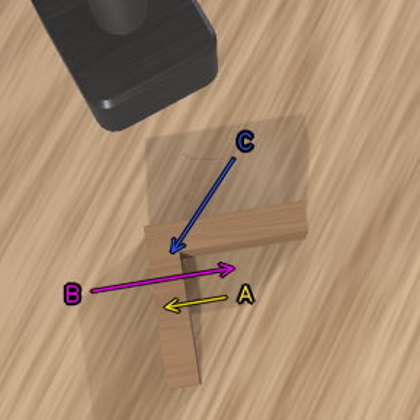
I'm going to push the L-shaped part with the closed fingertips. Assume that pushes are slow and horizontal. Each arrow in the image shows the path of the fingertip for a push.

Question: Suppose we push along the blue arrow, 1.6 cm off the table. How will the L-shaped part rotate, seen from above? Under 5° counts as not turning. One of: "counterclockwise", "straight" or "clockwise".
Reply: counterclockwise
